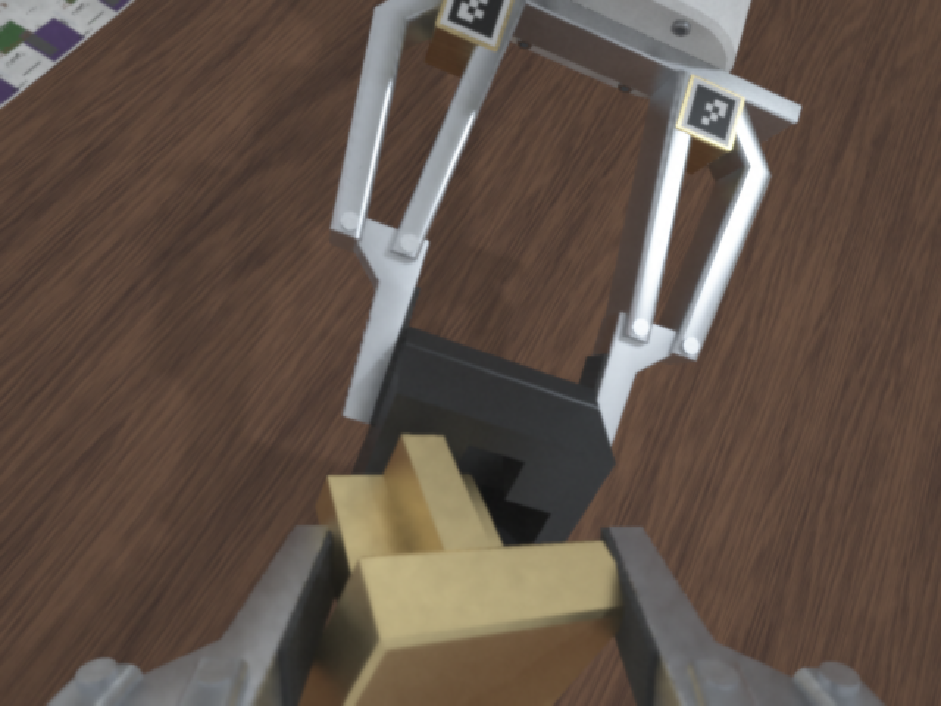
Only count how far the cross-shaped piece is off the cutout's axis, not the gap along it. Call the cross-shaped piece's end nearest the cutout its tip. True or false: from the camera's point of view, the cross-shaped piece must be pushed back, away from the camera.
True

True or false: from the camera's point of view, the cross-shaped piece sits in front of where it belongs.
True

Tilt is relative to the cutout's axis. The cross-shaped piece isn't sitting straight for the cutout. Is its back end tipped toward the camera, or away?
Away

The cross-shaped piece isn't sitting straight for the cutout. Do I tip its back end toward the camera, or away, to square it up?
Toward

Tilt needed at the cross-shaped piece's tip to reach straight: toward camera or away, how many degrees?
Away, 11°

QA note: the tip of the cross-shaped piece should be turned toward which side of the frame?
Right

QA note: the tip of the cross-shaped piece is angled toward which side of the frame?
Left

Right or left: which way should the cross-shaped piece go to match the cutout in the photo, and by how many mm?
Right, 16 mm

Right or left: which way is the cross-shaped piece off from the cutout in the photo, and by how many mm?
Left, 16 mm

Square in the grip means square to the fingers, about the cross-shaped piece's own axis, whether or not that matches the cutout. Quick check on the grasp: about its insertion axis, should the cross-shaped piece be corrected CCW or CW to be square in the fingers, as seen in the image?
CCW
